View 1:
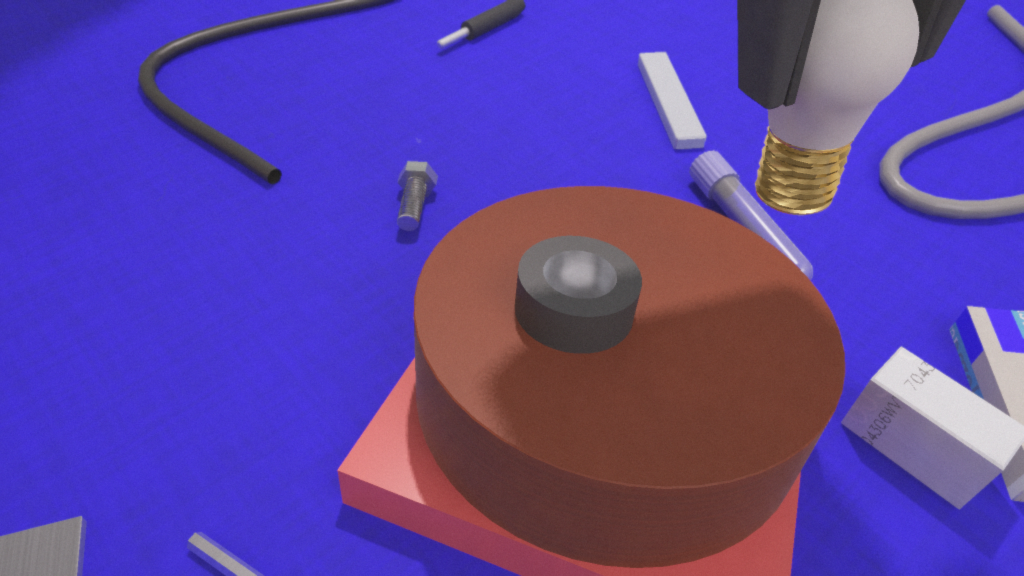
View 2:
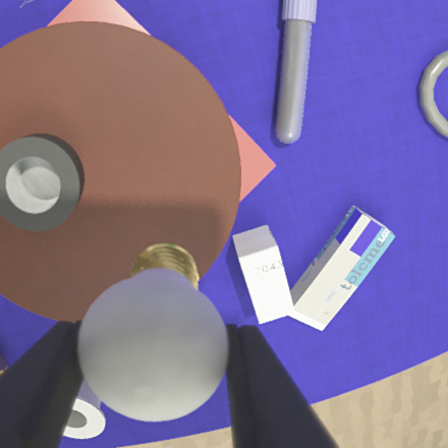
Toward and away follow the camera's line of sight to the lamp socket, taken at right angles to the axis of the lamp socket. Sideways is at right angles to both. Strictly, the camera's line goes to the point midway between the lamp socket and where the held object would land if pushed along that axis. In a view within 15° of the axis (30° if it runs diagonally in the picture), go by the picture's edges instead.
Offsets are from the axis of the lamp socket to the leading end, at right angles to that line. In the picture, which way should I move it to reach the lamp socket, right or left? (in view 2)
left

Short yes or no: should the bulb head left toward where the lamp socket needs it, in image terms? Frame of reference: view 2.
Yes

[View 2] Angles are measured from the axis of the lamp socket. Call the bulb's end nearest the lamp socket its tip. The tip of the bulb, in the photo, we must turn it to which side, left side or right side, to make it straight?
left

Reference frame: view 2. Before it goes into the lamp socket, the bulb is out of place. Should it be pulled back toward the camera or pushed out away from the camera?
Pulled back
